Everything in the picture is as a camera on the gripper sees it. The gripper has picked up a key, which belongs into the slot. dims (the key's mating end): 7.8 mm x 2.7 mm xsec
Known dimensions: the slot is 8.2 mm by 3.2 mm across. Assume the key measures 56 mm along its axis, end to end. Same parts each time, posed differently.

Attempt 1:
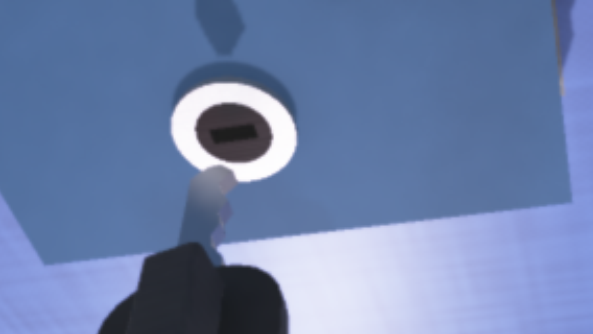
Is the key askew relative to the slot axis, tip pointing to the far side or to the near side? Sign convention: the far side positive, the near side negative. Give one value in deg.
9
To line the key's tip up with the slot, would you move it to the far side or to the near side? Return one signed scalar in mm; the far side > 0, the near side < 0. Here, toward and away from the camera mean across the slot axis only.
-2.0
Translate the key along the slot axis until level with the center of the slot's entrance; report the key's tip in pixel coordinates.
[224, 140]

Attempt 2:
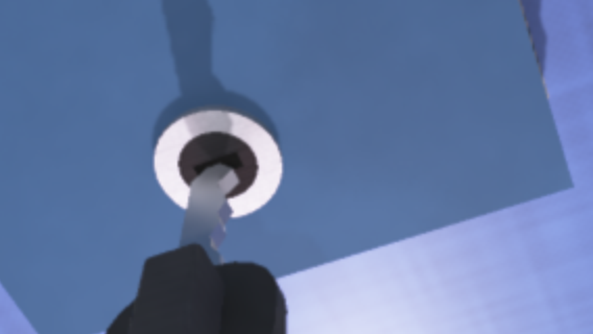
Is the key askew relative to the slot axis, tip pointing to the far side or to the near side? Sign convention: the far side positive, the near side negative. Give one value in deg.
0
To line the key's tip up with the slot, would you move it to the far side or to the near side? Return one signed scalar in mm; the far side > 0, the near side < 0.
0.0
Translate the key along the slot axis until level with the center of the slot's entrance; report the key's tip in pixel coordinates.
[218, 166]

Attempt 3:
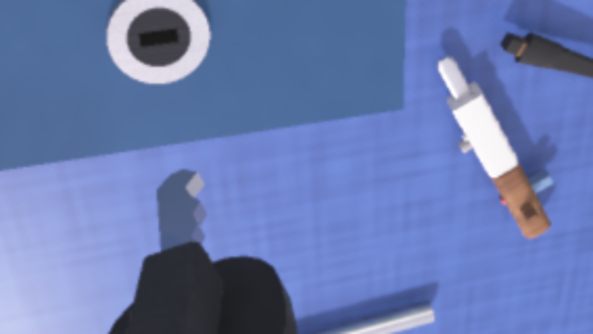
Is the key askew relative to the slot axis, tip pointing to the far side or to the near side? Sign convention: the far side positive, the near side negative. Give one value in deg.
2
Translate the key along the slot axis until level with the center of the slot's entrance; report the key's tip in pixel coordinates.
[144, 39]
